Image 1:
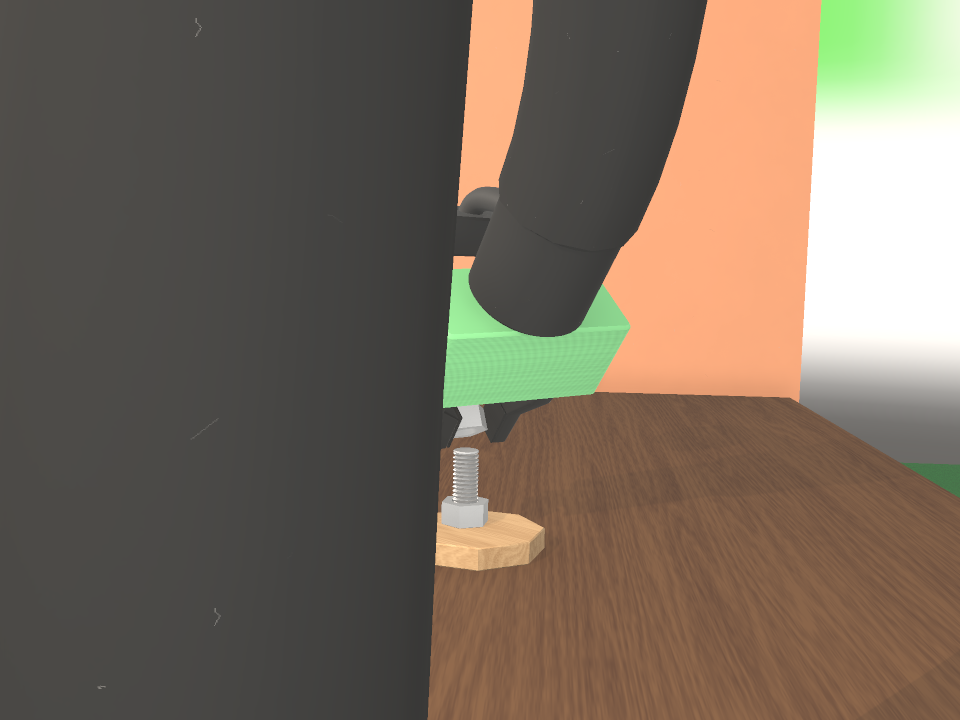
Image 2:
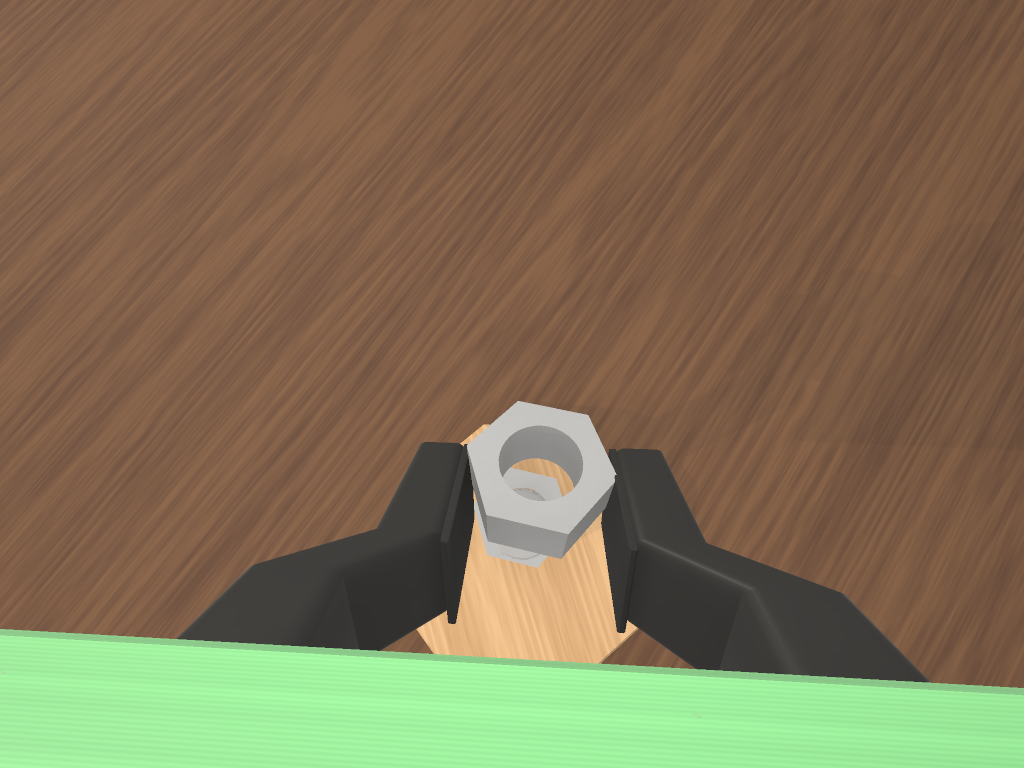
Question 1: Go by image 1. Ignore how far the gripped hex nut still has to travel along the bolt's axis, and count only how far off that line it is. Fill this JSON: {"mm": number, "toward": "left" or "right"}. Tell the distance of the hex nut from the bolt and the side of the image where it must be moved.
{"mm": 1.0, "toward": "right"}
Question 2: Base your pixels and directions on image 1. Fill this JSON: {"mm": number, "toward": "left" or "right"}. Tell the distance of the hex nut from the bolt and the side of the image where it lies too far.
{"mm": 1.0, "toward": "left"}
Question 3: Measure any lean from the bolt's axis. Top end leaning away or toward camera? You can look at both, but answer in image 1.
away
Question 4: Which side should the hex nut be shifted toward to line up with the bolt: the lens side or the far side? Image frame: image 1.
the lens side
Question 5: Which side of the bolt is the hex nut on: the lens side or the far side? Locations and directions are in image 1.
the far side
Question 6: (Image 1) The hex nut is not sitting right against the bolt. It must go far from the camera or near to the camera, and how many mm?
Near to the camera, by 8.0 mm.
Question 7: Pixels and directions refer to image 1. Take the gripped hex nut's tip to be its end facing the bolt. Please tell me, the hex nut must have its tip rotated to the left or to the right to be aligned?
To the left.
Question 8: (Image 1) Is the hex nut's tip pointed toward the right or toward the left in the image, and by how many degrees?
Toward the right, 11°
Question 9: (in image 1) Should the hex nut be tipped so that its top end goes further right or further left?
right
